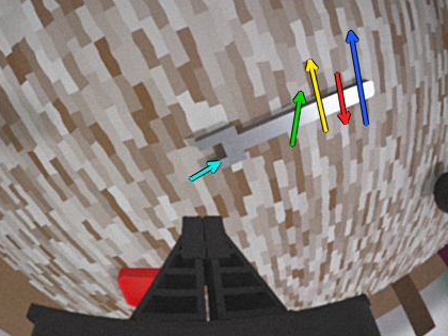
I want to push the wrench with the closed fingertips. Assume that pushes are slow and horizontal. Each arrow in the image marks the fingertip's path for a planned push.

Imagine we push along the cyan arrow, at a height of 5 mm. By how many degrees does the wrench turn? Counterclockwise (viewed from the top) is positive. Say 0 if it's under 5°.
0
